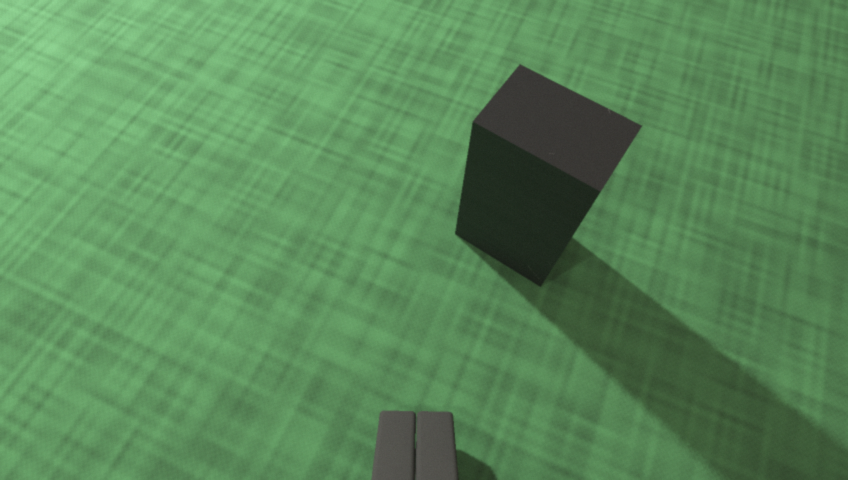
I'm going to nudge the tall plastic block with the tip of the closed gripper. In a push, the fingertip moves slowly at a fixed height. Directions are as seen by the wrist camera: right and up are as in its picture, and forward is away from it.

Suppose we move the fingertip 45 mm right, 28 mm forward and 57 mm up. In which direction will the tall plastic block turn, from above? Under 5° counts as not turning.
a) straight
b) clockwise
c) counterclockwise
c
